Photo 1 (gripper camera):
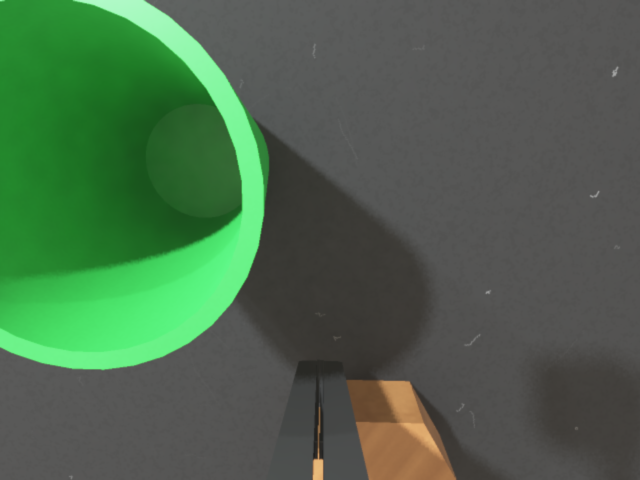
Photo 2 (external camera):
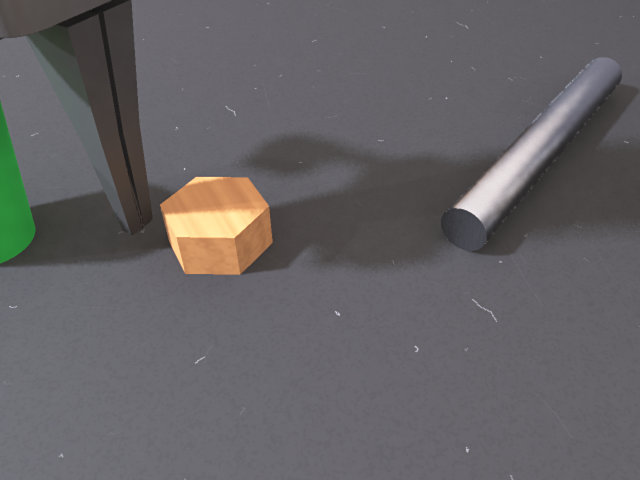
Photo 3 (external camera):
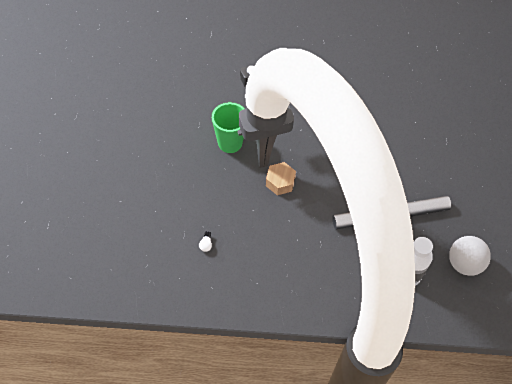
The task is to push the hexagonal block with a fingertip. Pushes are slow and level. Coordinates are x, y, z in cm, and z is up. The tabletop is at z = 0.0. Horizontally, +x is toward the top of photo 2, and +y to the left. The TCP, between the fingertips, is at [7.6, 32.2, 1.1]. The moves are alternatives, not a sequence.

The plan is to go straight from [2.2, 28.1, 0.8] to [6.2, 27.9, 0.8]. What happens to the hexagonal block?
It slides along with almost no turn.

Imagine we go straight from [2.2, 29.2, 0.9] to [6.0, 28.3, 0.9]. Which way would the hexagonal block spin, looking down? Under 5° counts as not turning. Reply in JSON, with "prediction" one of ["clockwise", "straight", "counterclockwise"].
{"prediction": "straight"}

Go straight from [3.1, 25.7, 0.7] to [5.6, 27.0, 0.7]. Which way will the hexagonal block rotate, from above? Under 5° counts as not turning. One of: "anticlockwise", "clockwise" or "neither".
neither

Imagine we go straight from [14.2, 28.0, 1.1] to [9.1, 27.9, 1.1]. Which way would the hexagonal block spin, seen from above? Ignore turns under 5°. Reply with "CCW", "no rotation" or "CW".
no rotation

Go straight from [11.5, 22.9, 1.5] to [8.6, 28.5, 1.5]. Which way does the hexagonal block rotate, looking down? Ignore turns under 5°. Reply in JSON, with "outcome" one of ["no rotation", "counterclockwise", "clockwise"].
{"outcome": "counterclockwise"}

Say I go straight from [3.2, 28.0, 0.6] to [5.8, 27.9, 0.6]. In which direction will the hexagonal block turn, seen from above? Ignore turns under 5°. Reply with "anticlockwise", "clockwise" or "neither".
neither
